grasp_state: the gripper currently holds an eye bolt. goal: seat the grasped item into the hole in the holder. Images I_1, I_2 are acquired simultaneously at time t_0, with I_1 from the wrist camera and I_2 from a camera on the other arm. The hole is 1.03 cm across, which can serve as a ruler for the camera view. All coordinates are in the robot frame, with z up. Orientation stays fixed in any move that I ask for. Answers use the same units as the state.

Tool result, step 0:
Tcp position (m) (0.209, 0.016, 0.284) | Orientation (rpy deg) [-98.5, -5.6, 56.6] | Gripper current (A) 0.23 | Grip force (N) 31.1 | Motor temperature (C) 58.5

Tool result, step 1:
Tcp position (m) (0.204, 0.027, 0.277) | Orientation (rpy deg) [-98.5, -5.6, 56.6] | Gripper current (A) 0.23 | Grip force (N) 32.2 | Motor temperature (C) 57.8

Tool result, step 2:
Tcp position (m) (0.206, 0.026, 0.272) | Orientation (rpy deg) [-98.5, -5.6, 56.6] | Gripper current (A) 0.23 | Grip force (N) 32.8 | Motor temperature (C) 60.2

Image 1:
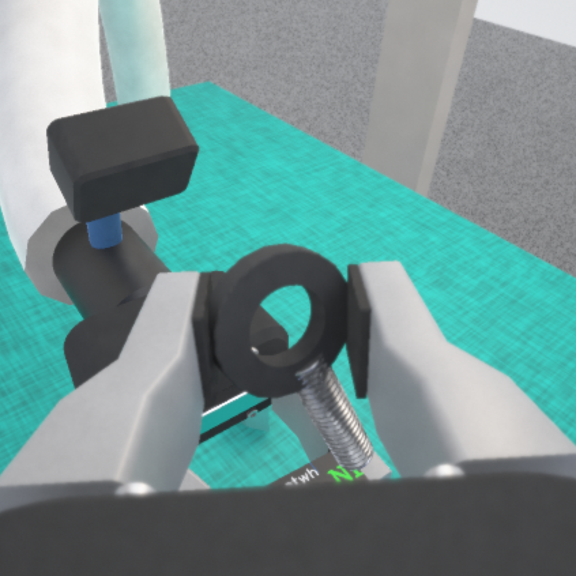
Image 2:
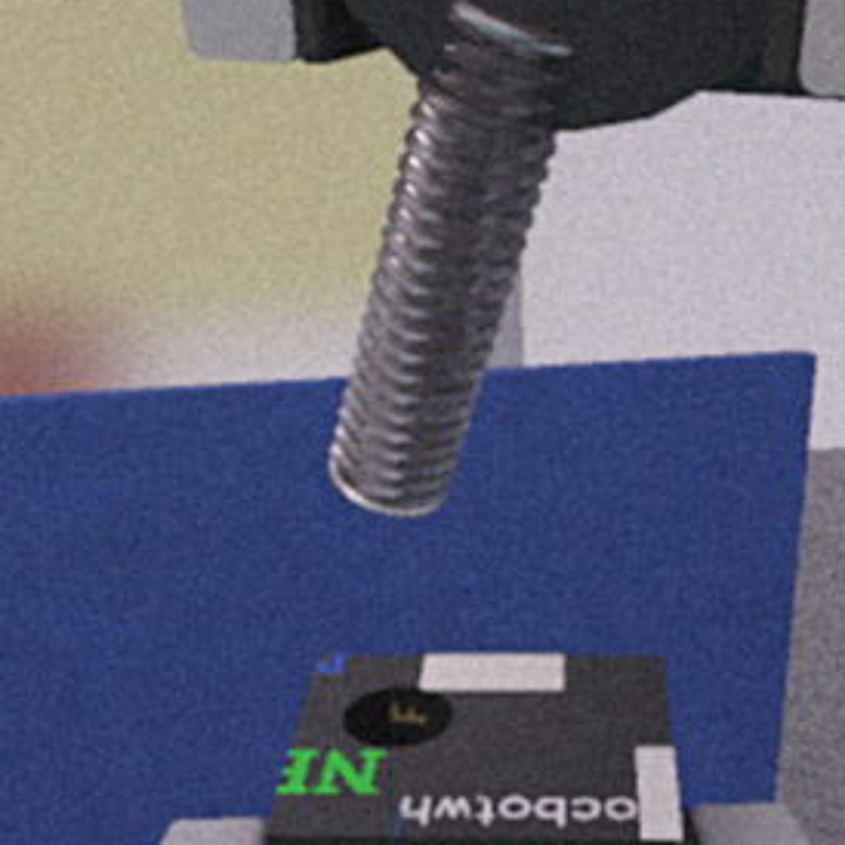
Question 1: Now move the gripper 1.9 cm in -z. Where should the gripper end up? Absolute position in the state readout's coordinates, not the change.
(0.206, 0.026, 0.253)
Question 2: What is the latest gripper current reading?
0.23 A
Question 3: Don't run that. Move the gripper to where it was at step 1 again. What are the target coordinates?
(0.204, 0.027, 0.277)
